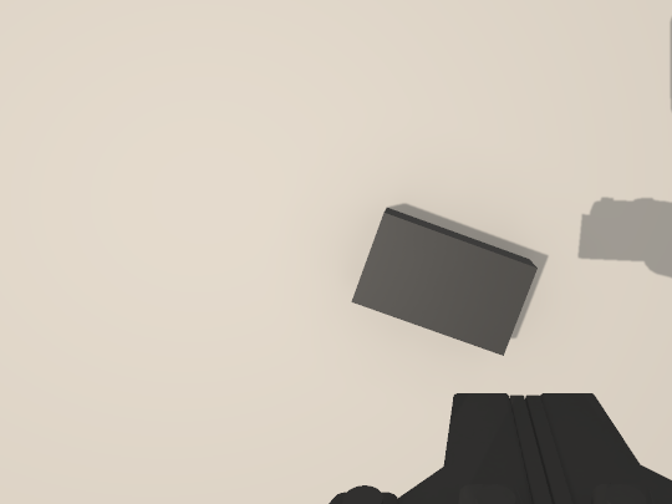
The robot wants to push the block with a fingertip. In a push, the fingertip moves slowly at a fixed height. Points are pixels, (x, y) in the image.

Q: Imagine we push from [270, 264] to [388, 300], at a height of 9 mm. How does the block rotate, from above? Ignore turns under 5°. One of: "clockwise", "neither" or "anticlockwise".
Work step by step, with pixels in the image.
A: In the image, it goes mostly right.
The center of mass is at [443, 279].
The push's line passes below the center of mass.
Pushing right, below the center of mass, turns it counterclockwise.
Answer: anticlockwise
